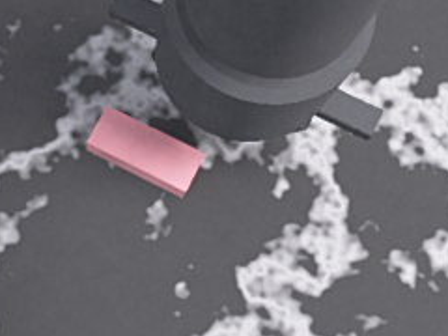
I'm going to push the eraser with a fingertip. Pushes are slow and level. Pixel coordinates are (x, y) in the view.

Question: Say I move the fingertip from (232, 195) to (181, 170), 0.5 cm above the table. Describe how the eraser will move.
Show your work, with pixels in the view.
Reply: In the view, it goes mostly left.
The center of mass is at (145, 152).
The push's line passes through the center of mass.
Pushing left, through the center of mass, slides it with almost no turn.
Answer: It slides along with almost no turn.
